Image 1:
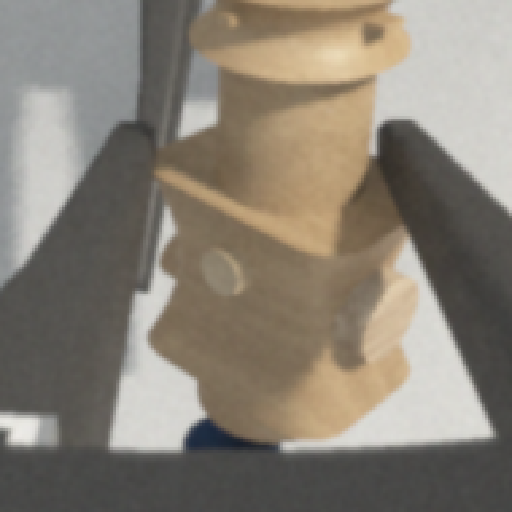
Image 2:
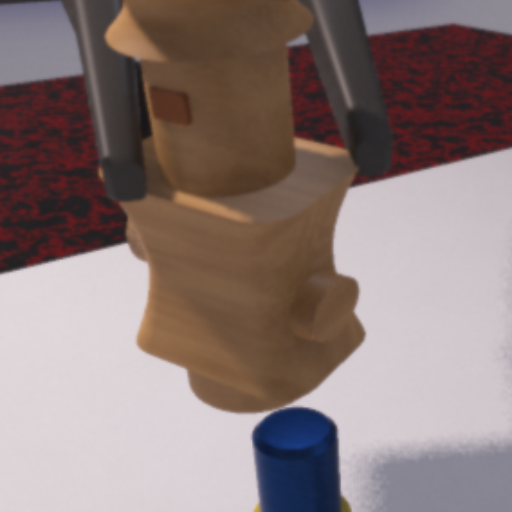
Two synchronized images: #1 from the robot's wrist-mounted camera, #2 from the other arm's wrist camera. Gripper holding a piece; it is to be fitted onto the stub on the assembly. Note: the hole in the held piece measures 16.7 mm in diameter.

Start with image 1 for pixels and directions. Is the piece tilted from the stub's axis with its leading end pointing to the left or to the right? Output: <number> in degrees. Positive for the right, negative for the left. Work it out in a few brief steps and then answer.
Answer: Leading end at x=273, y=392
50 mm back along its center line: x=294, y=116
If it were straight, that would be at x=288, y=130
The difference has a component of 6.4 px to the right
At about 7.52 px/mm, that's 6.4 / 7.52 = 0.9 mm
Its back end leans asin(0.9 / 50) = 1° that way, so its leading end points to the left
Final answer: -1

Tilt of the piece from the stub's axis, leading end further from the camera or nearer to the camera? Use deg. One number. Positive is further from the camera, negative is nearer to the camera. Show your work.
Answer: Leading end at x=273, y=392
50 mm back along its center line: x=294, y=116
If it were straight, that would be at x=288, y=130
The difference has a component of 14.9 px further from the camera
At about 3.87 px/mm, that's 14.9 / 3.87 = 3.9 mm
Its back end leans asin(3.9 / 50) = 4° that way, so its leading end points nearer to the camera
Final answer: -4
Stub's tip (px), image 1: x=232, y=440
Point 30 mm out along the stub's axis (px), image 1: x=236, y=311
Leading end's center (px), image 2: x=254, y=372
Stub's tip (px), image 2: x=294, y=427
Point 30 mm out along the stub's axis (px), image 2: x=282, y=286
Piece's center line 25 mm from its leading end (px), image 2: x=239, y=252
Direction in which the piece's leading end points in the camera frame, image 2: [0.05, 0.79, 0.62]
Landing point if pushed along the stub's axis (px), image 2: x=261, y=429
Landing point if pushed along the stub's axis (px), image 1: x=270, y=444

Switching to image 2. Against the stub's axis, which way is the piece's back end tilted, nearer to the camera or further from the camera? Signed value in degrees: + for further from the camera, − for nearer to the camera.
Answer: -4

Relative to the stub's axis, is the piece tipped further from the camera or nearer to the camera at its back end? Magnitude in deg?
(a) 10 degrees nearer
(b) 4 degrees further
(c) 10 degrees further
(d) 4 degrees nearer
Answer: d

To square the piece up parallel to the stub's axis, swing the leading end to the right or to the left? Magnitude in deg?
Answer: 1 degree left

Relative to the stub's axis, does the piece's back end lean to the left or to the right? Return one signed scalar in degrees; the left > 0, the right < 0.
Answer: 1
